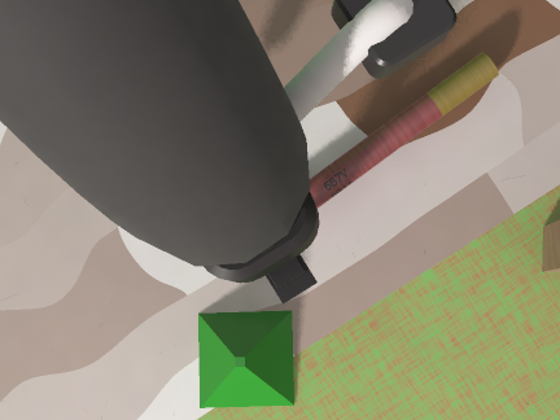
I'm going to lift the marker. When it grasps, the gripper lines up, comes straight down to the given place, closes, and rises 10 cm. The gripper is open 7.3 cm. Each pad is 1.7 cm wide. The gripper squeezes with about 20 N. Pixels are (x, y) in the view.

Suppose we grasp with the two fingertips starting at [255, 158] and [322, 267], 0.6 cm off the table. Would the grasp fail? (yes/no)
no
